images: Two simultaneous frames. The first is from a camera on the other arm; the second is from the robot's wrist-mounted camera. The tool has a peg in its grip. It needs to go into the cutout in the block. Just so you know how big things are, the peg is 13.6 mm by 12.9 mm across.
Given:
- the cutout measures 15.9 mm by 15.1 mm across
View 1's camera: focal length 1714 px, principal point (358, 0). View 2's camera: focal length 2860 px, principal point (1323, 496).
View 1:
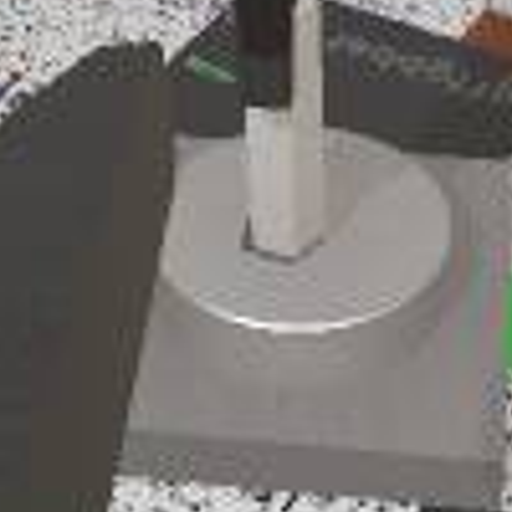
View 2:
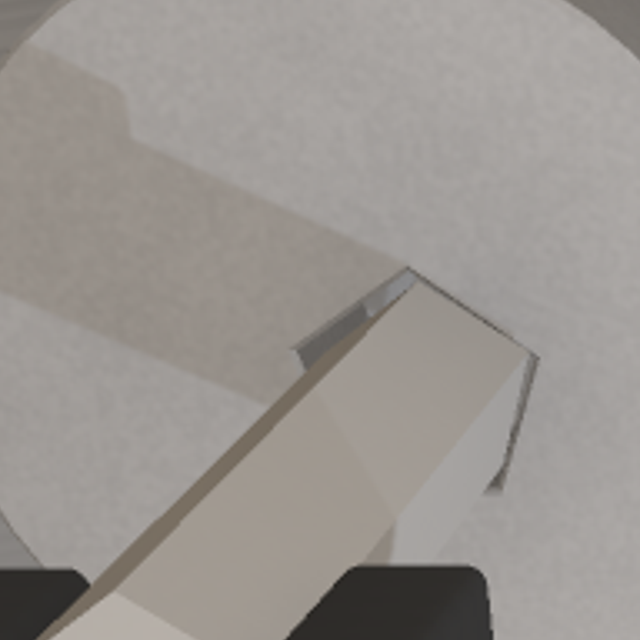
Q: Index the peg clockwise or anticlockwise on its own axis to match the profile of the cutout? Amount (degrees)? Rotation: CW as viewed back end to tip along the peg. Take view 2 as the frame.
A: clockwise, 2°
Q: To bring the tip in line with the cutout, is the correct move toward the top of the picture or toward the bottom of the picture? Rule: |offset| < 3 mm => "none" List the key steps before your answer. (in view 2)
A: Tip at (430, 384), cutout at (416, 392)
Gap along the axis ≈ 1.8 mm
Pushed straight in, it lands at (438, 376)
Its miss has a component of 16.8 px toward the top of the picture
Scale that way ≈ 14.31 px/mm
Offset = 16.8 / 14.31 = 1.2 mm
Answer: none
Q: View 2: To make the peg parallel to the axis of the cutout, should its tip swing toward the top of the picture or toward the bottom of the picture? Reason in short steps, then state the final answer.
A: Tip at (430, 384)
30 mm back along its center line: (282, 555)
If it were straight, that would be at (277, 541)
The difference has a component of 13.5 px toward the bottom of the picture
At about 16.66 px/mm, that's 13.5 / 16.66 = 0.8 mm
Its back end leans asin(0.8 / 30) = 2° that way, so its tip points toward the top of the picture
Answer: down
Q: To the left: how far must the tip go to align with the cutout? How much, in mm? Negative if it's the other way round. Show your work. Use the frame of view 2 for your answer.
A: Tip at (430, 384), cutout at (416, 392)
Gap along the axis ≈ 1.8 mm
Pushed straight in, it lands at (438, 376)
Its miss has a component of 23.4 px to the right
Scale that way ≈ 14.91 px/mm
Offset = 23.4 / 14.91 = 1.6 mm
Answer: 1.6
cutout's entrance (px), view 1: (281, 233)
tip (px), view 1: (287, 232)
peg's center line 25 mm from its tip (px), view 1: (282, 125)
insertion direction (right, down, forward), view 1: [-0.02, 0.83, 0.56]
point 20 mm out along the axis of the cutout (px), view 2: (320, 492)
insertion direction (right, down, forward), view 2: [0.00, -0.34, 0.94]
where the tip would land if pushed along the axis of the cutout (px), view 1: (287, 239)
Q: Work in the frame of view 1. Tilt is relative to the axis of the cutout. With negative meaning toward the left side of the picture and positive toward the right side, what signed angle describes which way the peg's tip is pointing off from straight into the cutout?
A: +2°
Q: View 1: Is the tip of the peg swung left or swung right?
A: It's swung right.
